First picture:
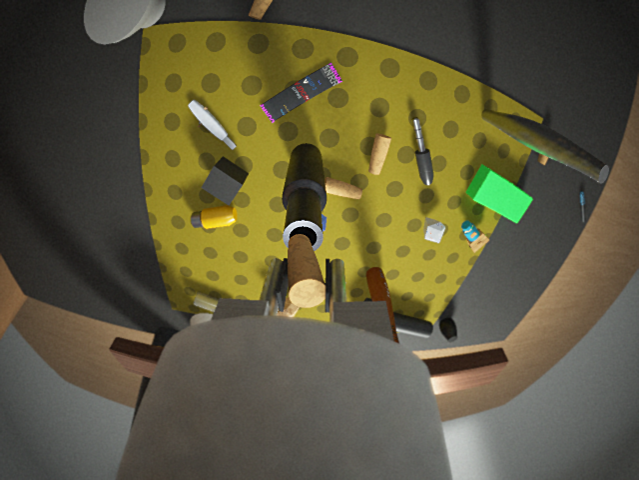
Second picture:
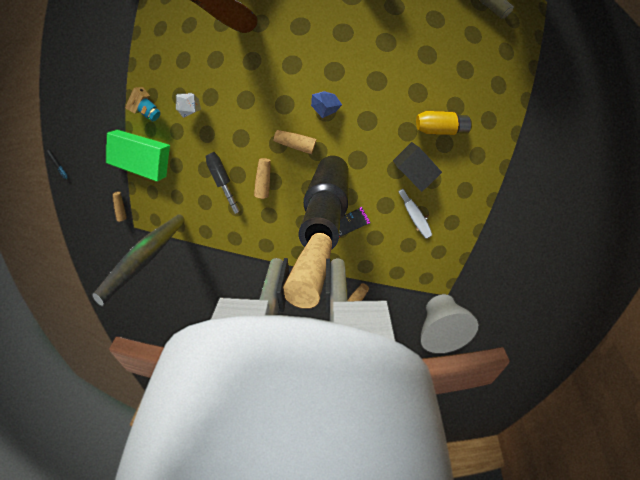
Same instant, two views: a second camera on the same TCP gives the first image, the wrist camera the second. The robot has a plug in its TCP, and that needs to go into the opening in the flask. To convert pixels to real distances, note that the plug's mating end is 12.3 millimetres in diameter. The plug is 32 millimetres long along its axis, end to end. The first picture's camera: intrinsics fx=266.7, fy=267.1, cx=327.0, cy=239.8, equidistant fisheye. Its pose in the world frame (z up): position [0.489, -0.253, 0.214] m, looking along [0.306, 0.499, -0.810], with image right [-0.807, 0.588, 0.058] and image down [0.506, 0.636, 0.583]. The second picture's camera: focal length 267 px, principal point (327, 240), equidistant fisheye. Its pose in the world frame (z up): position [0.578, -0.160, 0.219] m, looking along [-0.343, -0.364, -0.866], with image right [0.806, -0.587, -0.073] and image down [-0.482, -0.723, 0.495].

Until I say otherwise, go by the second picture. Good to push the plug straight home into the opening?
Not yet. Tilt the plug's back end 6.2 degrees to the right and 5.2 degrees nearer to the camera, pivoting on its tip. Shift the plug 2 mm to the left. Then slide it straight in.
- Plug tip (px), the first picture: (299, 243)
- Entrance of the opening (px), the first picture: (303, 237)
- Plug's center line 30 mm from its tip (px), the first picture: (307, 289)
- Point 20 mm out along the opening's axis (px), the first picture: (302, 267)
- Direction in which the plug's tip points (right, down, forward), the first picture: [-0.18, -0.52, 0.84]
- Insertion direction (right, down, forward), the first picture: [-0.06, -0.58, 0.81]
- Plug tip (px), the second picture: (321, 242)
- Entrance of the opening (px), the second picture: (318, 235)
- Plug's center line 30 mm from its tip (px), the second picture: (302, 290)
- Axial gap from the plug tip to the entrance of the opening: 5 mm
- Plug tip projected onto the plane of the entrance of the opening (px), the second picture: (322, 237)
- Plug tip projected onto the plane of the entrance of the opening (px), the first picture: (299, 237)
